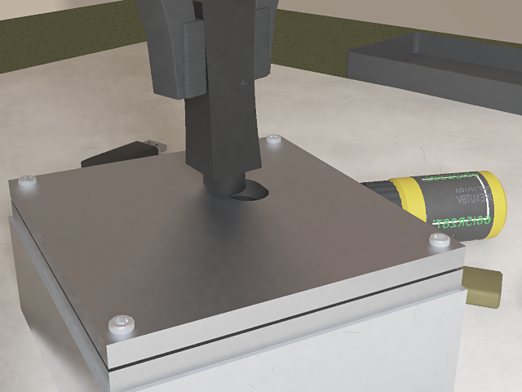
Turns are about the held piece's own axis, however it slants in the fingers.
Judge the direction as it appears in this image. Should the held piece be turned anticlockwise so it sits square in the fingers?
Yes
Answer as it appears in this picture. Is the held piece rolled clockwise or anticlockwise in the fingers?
Clockwise
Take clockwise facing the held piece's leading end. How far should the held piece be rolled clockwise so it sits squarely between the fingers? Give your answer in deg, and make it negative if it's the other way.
17
